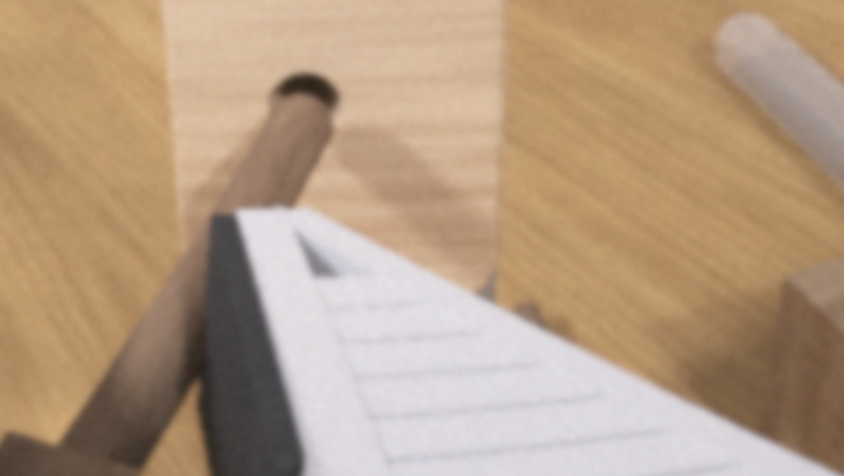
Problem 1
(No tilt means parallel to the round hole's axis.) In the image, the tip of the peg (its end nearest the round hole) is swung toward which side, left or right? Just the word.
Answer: right

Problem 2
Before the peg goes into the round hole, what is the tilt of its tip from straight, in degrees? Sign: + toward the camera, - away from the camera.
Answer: +3°

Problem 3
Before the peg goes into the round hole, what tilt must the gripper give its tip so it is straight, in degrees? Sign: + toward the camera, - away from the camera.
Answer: -3°
